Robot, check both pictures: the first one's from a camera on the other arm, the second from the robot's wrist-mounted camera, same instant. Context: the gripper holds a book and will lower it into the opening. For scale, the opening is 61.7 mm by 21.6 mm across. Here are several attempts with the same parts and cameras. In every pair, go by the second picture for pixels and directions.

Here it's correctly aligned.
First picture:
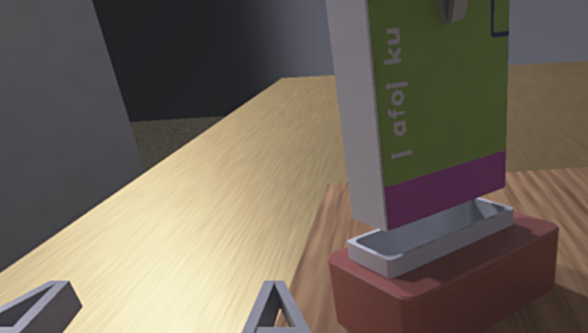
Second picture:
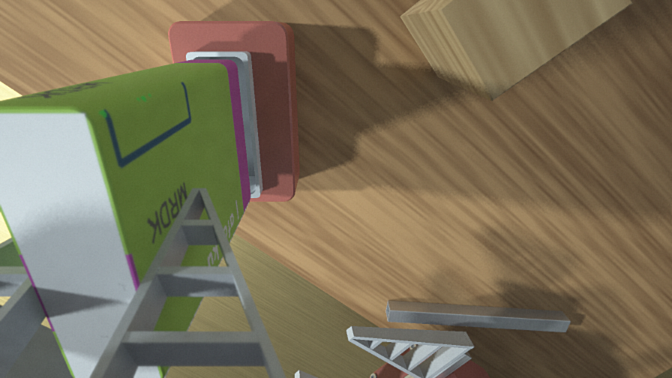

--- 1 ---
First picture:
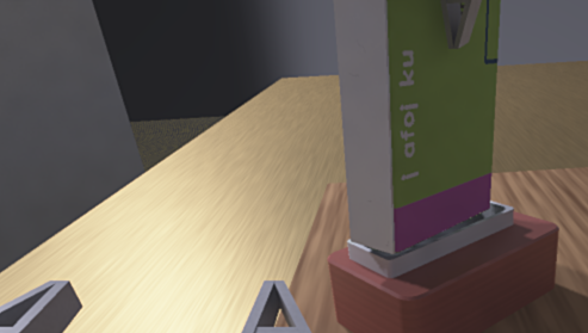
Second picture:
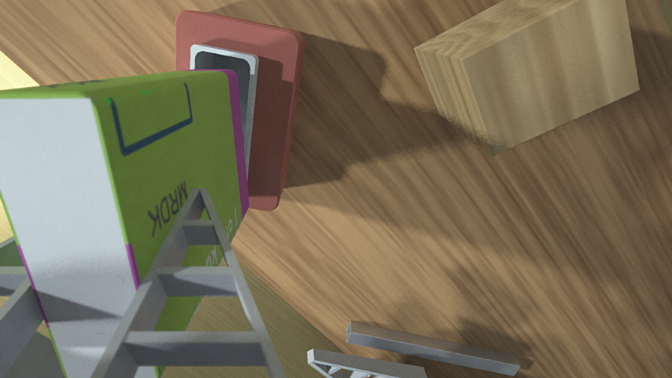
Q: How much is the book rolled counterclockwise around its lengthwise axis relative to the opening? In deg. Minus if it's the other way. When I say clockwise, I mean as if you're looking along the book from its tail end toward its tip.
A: 11
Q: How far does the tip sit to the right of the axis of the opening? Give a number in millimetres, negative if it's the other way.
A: 0.2
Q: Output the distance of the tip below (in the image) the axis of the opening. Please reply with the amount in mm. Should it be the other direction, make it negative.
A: 5.3
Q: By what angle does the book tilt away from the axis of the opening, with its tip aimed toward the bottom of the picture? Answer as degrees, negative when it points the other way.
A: 3
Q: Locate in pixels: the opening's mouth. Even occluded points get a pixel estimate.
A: (218, 131)
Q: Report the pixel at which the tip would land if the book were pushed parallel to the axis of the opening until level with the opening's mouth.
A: (221, 143)
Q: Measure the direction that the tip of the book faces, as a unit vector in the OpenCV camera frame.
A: [-0.01, -0.36, 0.93]
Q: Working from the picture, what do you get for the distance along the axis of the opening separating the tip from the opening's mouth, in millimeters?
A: 2.1 mm

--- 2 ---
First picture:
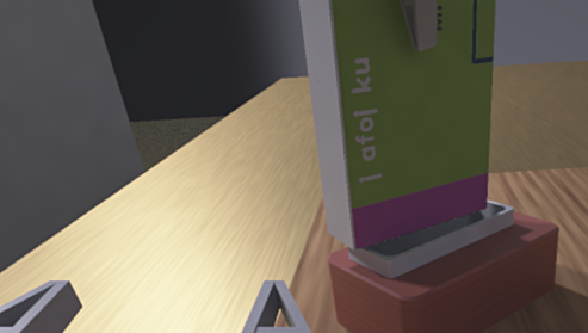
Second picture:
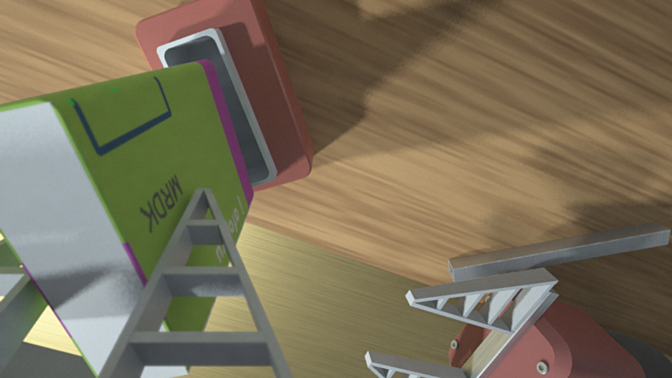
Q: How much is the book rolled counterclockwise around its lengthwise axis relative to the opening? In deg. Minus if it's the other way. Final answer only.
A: -6
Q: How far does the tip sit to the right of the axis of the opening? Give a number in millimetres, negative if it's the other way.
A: -3.9
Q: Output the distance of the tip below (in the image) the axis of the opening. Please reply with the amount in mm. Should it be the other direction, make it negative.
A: 7.8
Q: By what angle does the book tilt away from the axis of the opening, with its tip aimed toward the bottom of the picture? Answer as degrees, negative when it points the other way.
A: 1
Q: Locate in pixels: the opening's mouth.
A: (220, 119)
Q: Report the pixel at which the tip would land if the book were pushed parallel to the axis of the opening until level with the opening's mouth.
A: (213, 137)
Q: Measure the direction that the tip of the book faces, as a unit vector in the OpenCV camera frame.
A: [-0.05, -0.40, 0.91]
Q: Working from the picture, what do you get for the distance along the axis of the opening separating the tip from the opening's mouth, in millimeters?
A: 2.1 mm

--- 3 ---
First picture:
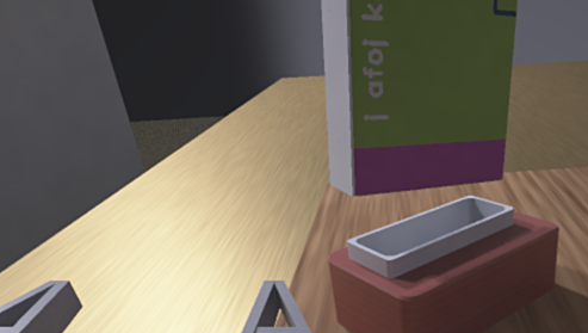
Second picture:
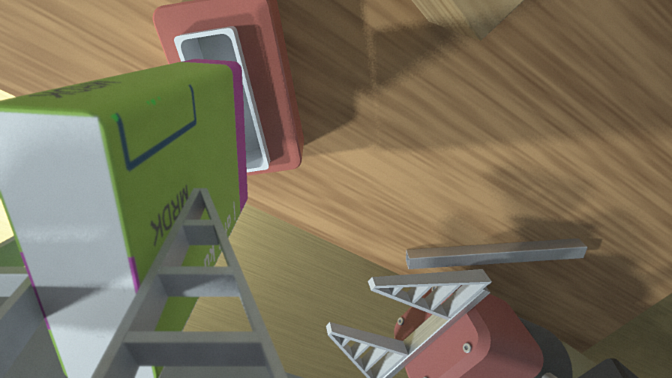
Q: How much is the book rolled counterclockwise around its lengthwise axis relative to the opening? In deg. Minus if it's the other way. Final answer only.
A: -11
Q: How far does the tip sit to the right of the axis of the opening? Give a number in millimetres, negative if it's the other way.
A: 1.0
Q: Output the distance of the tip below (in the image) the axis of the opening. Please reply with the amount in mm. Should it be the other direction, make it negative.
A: 6.0
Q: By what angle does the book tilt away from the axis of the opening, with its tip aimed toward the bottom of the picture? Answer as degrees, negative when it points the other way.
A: 6
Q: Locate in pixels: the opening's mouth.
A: (225, 109)
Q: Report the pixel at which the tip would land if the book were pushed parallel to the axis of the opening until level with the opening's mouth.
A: (230, 122)
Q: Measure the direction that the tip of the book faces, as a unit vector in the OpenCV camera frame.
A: [0.00, -0.42, 0.91]
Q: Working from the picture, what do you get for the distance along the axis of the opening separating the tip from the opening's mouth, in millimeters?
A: 17.7 mm
